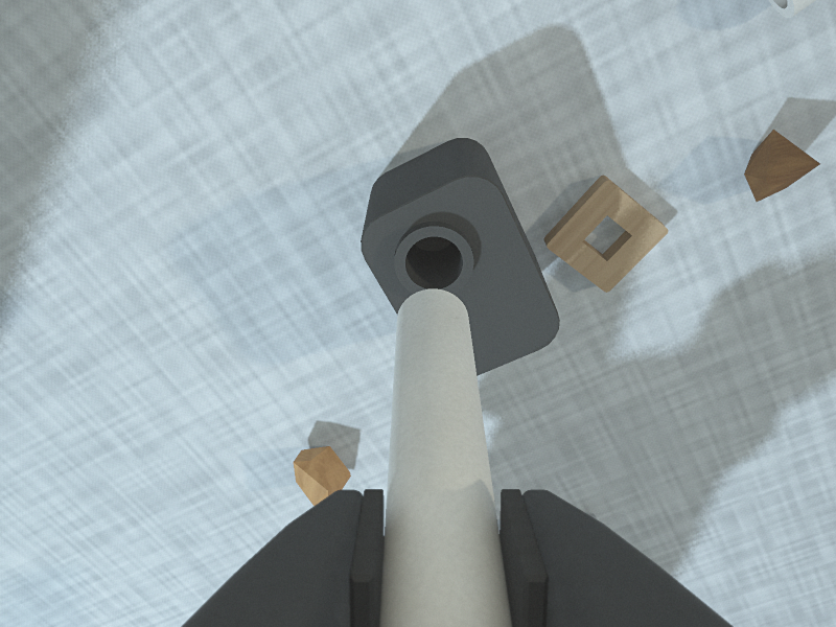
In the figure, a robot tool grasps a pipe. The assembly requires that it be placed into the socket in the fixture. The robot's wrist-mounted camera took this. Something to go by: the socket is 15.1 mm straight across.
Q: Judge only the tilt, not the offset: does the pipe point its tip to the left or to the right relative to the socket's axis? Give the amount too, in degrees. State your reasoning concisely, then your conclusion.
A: Tip at (432, 321)
50 mm back along its center line: (439, 495)
If it were straight, that would be at (439, 495)
The difference has a component of 0.0 px to the left
At about 7.28 px/mm, that's 0.0 / 7.28 = 0.0 mm
Its tail end leans asin(0.0 / 50) = 0° that way
Answer: 0 degrees
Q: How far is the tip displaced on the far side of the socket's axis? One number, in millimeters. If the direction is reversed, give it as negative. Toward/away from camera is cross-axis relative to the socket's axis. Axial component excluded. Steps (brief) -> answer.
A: Tip at (432, 321), socket at (434, 263)
Gap along the axis ≈ 40.6 mm
Pushed straight in, it lands at (429, 245)
Its miss has a component of 18.4 px nearer to the camera
Scale that way ≈ 3.55 px/mm
Offset = 18.4 / 3.55 = 5.2 mm
Answer: -5.2
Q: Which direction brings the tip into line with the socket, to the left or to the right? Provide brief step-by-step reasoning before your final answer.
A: Tip at (432, 321), socket at (434, 263)
Gap along the axis ≈ 40.6 mm
Pushed straight in, it lands at (429, 245)
Its miss has a component of 3.5 px to the left
Scale that way ≈ 3.84 px/mm
Offset = 3.5 / 3.84 = 0.9 mm
Answer: Right
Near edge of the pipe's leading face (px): (431, 288)
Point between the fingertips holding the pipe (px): (441, 542)
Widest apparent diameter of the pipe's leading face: 71 px
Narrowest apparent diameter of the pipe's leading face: 62 px
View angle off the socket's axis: 24 degrees
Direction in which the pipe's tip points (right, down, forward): [0.00, -0.47, 0.88]
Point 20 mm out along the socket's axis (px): (435, 298)
